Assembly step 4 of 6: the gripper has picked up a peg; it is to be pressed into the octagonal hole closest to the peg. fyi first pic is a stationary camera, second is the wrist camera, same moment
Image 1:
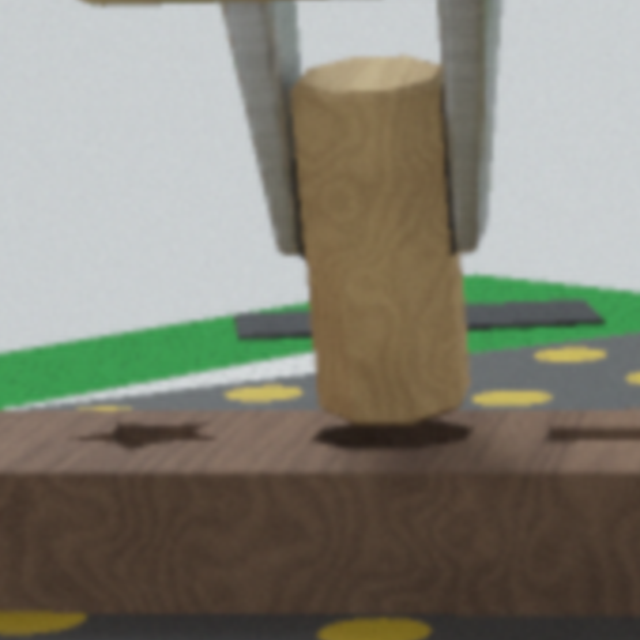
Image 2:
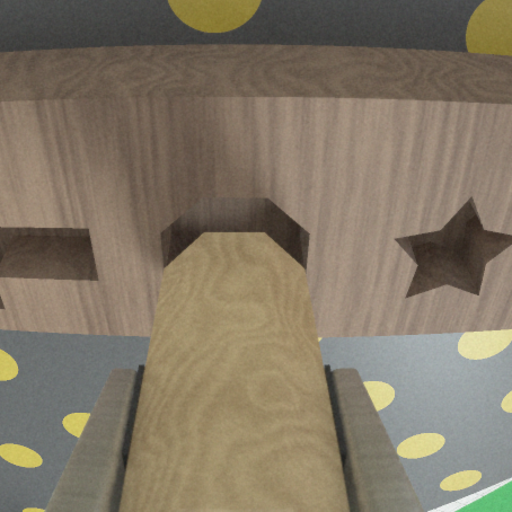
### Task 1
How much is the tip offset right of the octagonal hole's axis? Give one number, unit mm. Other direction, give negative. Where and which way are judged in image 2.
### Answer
-0.1
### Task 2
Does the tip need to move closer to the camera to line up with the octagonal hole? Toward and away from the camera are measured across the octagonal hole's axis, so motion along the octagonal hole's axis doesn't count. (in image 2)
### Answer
yes
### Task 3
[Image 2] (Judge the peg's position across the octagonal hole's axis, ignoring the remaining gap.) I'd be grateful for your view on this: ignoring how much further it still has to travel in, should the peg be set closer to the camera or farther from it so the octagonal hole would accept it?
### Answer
closer
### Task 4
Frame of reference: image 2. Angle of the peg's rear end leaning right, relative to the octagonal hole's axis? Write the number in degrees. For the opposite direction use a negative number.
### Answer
0
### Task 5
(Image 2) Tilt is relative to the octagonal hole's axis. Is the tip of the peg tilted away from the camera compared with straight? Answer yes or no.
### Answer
yes
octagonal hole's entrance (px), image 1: (392,434)
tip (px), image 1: (395,401)
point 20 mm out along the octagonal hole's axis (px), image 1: (388,309)
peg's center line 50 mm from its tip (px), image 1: (371,98)
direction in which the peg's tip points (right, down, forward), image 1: [0.05, 0.94, 0.34]
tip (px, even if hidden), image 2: (234,289)
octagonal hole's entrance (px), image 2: (235,257)
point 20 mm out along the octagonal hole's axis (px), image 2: (233,346)
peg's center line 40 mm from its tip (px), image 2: (234,477)
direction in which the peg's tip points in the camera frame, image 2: [0.01, -0.41, 0.91]
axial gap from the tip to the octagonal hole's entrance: 4.7 mm
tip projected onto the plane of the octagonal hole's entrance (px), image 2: (234,270)
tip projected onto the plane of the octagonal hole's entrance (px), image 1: (396,430)
